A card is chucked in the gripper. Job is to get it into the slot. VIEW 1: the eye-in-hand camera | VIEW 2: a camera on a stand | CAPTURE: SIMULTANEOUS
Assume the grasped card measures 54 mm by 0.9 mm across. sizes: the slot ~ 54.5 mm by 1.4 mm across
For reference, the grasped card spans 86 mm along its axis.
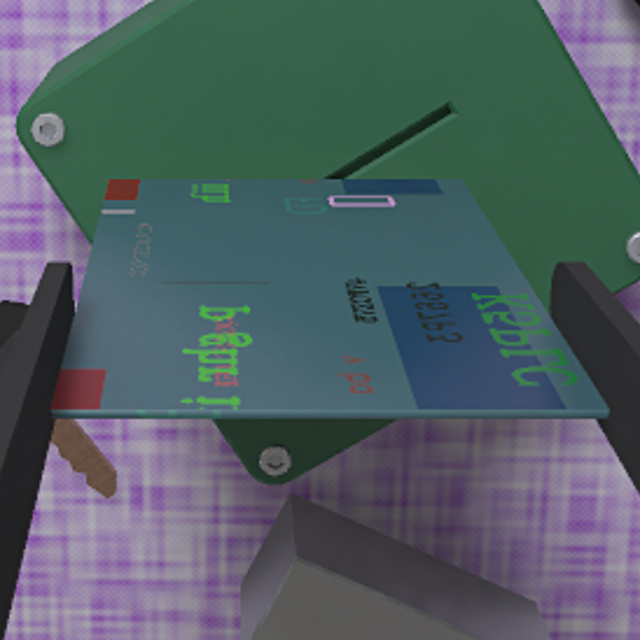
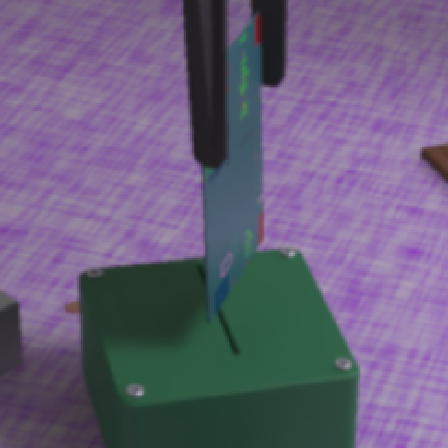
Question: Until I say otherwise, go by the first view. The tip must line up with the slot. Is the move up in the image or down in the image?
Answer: Down

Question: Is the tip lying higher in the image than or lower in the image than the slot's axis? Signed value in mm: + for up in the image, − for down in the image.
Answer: 5

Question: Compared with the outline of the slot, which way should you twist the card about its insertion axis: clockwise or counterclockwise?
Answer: Twist it counterclockwise.

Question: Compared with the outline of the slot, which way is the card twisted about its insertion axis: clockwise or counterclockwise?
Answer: It's twisted clockwise.

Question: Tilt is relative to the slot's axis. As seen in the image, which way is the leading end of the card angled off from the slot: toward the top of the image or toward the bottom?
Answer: top

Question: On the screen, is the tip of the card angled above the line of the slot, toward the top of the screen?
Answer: Yes

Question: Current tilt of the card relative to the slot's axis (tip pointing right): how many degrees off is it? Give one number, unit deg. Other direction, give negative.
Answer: -1

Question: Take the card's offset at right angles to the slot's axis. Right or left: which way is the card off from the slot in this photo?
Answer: It's off to the left.

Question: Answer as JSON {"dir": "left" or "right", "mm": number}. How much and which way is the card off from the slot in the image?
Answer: {"dir": "left", "mm": 4}
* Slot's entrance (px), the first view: (304, 199)
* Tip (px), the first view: (285, 181)
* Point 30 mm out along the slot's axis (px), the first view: (314, 251)
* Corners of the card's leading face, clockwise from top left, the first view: (118, 178), (452, 178), (452, 184), (118, 184)
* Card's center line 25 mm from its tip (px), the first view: (294, 229)
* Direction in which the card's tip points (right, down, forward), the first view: [0.00, -0.29, 0.96]
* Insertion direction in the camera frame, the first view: [0.02, -0.27, 0.96]
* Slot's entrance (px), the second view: (217, 308)
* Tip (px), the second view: (236, 280)
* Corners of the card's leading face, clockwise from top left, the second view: (260, 241), (262, 241), (211, 321), (208, 320)
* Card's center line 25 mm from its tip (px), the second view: (234, 216)
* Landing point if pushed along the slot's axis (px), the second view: (236, 305)
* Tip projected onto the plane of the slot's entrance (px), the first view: (283, 166)

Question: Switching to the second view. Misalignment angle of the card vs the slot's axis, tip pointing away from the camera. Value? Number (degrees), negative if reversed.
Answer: 0

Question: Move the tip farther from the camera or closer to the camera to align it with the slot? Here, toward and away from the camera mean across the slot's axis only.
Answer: Closer

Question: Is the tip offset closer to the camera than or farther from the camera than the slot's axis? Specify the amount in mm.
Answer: 2 mm farther
